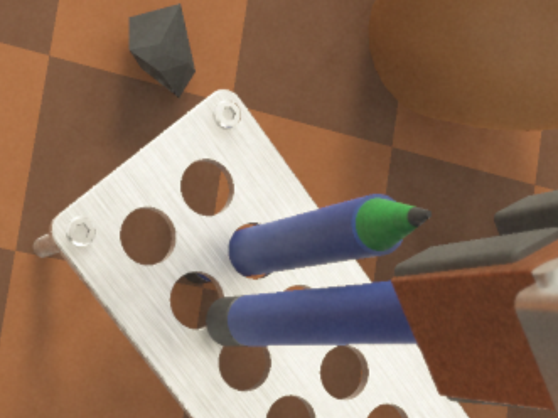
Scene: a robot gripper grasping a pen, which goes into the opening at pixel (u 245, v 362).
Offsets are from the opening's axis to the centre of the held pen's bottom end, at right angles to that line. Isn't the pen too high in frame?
Yes
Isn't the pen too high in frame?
Yes
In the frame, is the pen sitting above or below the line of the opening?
Above
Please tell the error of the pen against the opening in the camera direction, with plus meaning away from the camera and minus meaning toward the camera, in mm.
-5 mm
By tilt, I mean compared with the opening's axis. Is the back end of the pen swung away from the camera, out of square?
Yes
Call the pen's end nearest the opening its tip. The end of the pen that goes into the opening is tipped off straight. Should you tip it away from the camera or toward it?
away
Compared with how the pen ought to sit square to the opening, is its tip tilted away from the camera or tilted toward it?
Toward it
